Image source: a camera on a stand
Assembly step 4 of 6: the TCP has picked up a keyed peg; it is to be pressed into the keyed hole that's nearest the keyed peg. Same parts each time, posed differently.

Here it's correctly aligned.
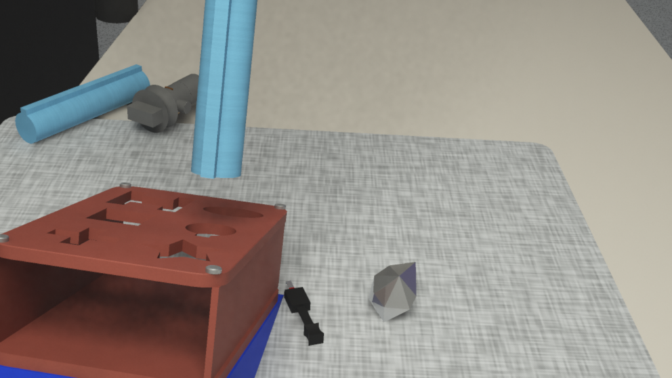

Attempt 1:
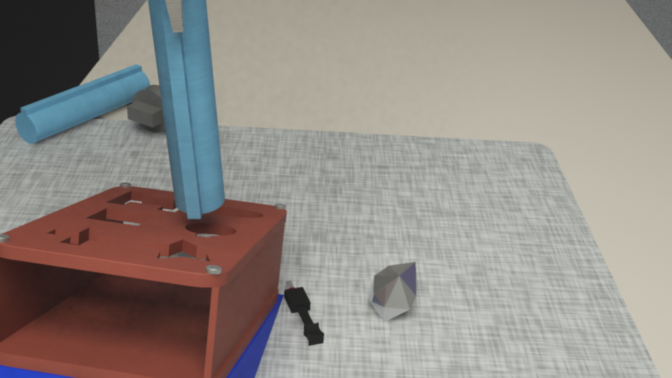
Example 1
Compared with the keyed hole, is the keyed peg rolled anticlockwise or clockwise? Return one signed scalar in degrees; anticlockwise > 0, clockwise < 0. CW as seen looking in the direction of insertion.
7

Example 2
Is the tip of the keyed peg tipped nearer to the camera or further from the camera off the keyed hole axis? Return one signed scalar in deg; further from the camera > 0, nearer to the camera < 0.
22

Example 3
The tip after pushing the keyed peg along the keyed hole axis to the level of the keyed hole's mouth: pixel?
[197, 227]

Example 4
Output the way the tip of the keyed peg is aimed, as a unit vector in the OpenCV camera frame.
[0.01, 0.84, 0.54]

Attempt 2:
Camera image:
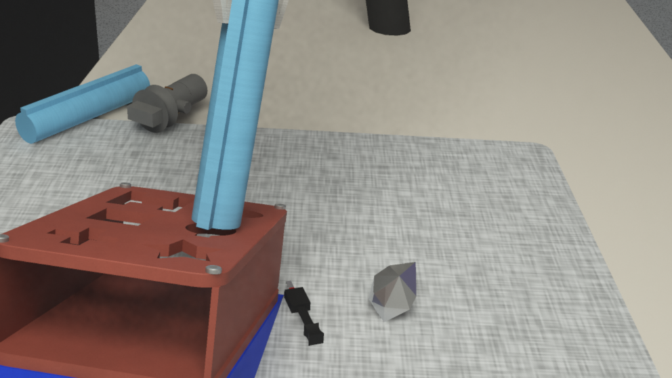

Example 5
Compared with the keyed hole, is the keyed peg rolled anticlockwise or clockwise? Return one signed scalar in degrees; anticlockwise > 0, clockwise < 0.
-9

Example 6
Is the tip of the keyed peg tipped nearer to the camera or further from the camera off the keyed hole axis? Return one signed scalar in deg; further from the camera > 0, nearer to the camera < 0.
3

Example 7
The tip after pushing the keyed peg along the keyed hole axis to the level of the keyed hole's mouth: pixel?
[215, 228]

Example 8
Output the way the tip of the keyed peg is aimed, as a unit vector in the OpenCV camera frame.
[-0.19, 0.96, 0.22]

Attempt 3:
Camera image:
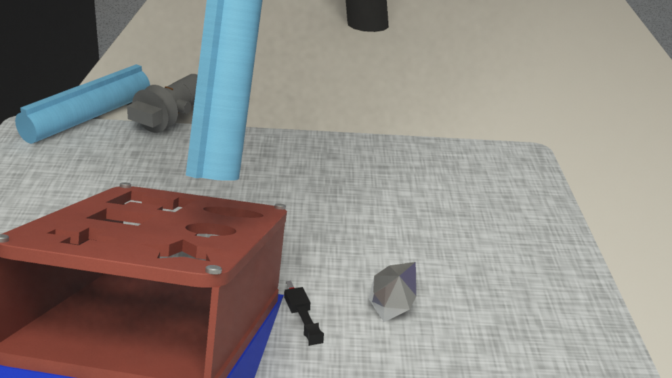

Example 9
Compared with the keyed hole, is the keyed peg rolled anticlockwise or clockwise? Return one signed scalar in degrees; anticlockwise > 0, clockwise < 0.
-25

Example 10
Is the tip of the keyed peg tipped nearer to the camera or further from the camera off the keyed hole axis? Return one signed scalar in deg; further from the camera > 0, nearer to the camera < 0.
-1

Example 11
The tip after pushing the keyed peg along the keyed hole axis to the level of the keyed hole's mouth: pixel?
[208, 234]

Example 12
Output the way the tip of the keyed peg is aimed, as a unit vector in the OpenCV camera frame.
[-0.15, 0.98, 0.16]

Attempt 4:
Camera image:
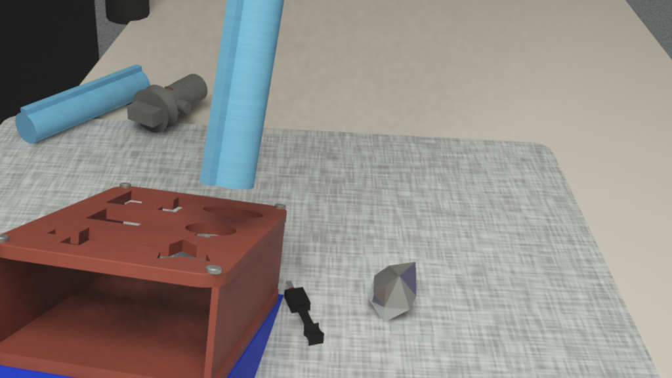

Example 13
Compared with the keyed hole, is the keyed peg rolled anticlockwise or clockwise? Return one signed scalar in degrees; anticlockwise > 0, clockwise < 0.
-31

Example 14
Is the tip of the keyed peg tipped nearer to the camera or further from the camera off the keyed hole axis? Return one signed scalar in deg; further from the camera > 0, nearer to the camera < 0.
1

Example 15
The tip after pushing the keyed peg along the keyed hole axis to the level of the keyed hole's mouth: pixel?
[223, 233]

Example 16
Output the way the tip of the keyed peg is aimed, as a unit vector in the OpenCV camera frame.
[-0.18, 0.97, 0.18]
